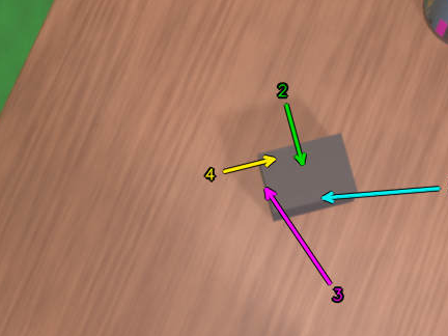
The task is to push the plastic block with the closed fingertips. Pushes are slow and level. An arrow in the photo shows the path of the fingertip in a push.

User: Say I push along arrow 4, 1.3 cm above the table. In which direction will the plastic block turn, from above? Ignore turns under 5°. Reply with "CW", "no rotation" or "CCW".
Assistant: CW
